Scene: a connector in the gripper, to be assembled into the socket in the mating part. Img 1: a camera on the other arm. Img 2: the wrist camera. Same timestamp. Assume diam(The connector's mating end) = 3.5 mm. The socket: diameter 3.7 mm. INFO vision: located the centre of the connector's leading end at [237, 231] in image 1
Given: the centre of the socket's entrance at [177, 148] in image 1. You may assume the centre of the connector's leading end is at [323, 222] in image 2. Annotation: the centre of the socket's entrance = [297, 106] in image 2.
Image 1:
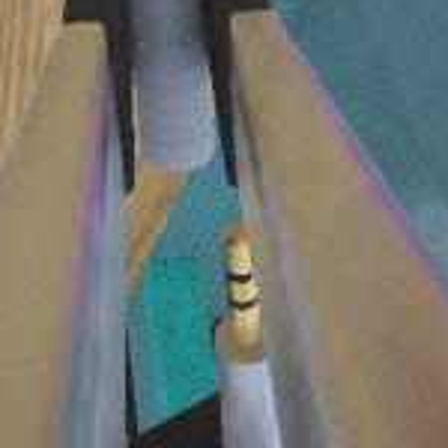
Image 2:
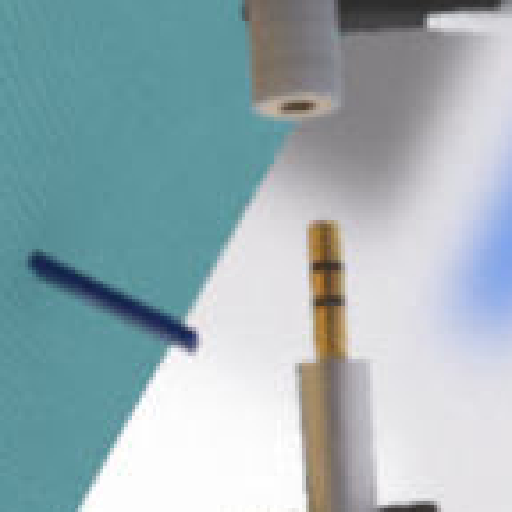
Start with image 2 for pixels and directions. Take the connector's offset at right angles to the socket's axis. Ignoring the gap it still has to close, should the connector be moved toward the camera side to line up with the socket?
Yes

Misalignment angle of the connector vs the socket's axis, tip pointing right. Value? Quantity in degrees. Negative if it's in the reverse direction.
0

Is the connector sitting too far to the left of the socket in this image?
No

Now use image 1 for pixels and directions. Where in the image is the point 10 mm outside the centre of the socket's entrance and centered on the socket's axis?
[184, 225]

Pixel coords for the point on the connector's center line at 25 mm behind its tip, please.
[251, 418]

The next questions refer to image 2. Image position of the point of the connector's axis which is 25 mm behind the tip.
[339, 473]

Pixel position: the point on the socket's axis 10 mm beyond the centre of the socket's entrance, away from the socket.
[303, 208]

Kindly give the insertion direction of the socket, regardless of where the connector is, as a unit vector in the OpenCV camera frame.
[-0.05, -0.99, 0.13]

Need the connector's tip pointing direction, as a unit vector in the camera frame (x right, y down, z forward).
[-0.05, -0.99, 0.13]

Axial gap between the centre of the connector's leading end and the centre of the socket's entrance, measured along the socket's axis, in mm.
10.4 mm

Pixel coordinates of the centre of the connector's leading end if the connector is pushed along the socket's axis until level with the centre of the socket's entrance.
[317, 121]

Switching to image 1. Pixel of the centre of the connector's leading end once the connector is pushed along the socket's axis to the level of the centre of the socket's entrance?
[230, 149]

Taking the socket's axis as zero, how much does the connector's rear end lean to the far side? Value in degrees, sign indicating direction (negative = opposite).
0
